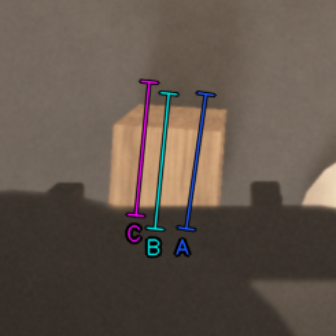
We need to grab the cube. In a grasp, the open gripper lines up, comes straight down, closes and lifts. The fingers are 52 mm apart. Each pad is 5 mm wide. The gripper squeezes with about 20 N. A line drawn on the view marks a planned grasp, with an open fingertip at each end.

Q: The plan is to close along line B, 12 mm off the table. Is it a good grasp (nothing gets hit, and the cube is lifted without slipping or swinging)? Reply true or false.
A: true
